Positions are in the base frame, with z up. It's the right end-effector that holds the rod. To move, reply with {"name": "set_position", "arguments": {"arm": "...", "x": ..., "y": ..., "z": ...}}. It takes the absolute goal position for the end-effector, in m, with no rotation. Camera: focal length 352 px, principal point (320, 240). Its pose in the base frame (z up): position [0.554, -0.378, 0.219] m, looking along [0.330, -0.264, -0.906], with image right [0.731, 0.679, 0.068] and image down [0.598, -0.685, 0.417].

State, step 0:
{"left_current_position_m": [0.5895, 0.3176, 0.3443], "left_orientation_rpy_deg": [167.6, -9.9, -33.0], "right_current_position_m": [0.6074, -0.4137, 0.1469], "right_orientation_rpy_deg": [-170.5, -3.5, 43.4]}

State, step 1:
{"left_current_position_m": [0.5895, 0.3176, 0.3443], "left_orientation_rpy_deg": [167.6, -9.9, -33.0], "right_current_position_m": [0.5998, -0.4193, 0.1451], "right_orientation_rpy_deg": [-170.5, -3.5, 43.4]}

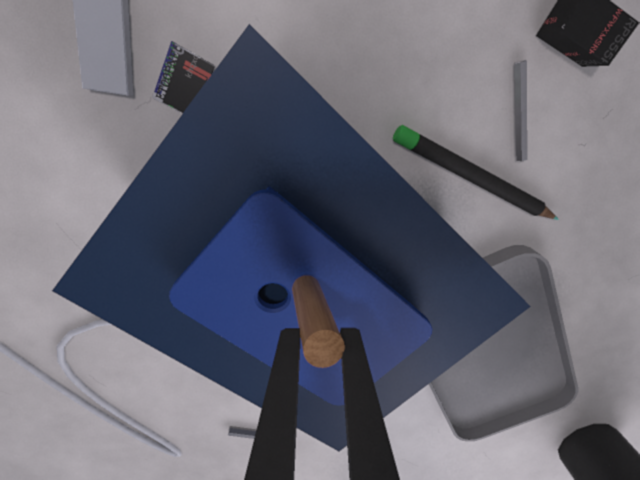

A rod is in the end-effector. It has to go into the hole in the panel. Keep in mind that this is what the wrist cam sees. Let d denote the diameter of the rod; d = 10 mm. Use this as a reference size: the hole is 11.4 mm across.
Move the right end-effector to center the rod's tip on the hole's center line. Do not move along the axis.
{"name": "set_position", "arguments": {"arm": "right", "x": 0.5948, "y": -0.4320, "z": 0.1451}}
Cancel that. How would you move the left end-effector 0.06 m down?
{"name": "set_position", "arguments": {"arm": "left", "x": 0.5895, "y": 0.3176, "z": 0.2843}}
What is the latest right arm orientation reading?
[-170.5, -3.5, 43.4]
